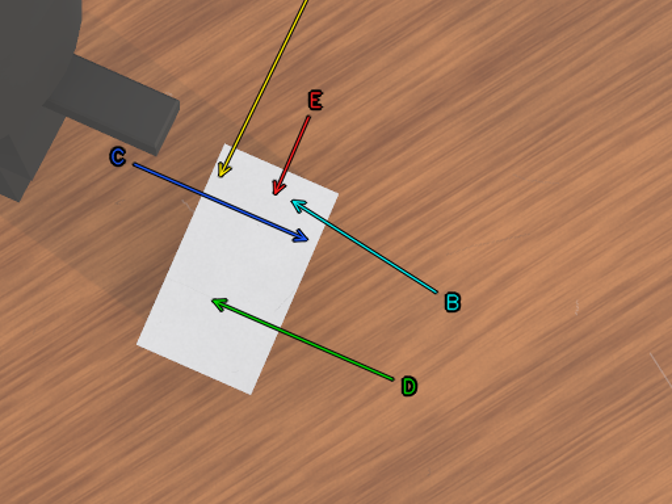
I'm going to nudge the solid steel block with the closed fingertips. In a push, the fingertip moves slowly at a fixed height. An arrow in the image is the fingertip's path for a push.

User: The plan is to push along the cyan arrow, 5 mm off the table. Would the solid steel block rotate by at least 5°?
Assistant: Yes

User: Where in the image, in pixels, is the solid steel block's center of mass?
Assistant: [242, 266]

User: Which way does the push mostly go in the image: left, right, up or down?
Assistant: left
